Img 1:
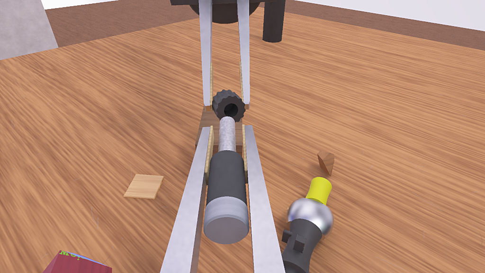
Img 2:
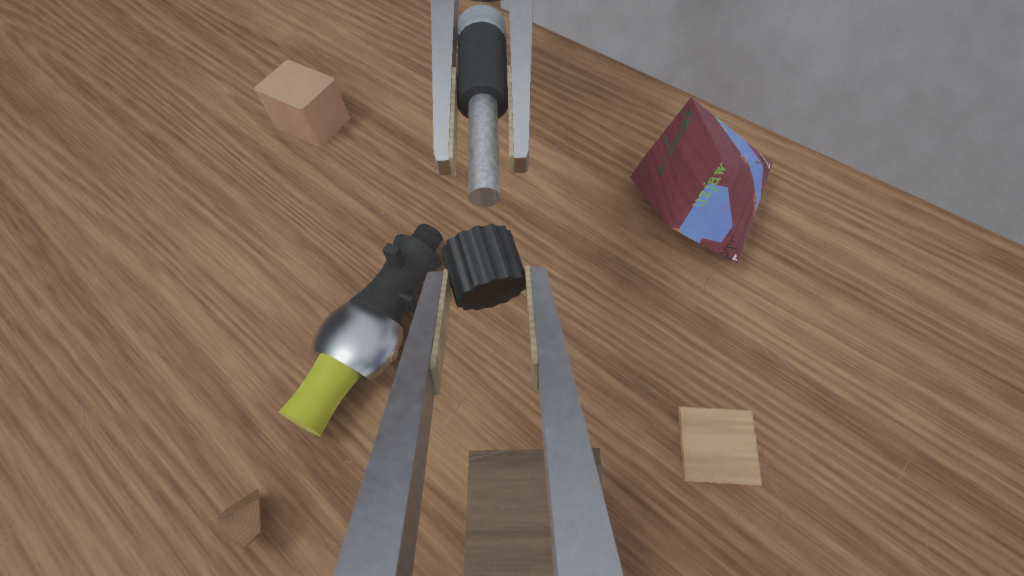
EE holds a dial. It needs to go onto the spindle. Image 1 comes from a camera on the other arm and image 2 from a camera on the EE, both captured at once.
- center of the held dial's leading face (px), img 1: (231, 110)
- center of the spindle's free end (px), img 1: (227, 123)
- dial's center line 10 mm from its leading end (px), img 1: (227, 105)
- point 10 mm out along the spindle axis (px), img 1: (227, 114)
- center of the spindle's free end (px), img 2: (484, 197)
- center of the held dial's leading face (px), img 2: (476, 243)
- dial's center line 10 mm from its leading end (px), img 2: (487, 278)
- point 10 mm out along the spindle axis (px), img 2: (484, 229)
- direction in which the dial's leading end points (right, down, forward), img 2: [-0.30, -0.89, 0.36]
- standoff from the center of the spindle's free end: 14.2 mm
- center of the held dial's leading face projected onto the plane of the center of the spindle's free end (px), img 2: (476, 198)
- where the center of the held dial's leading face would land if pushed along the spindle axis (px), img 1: (231, 122)
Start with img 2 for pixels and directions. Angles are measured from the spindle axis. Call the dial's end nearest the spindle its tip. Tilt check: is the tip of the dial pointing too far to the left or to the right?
left
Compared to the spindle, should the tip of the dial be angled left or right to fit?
Right.
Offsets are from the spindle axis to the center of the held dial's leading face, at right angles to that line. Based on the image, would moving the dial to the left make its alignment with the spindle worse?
Yes
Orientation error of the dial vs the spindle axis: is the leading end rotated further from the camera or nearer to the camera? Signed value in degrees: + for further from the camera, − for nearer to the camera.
-7
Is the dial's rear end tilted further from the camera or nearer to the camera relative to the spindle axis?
further
